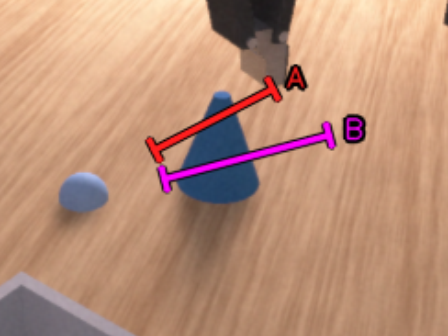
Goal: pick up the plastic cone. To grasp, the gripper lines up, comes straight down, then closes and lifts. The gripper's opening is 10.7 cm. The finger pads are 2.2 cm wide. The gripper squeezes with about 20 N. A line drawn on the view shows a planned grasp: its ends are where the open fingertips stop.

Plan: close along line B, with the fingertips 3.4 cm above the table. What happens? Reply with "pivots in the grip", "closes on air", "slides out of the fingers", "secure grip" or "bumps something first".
closes on air
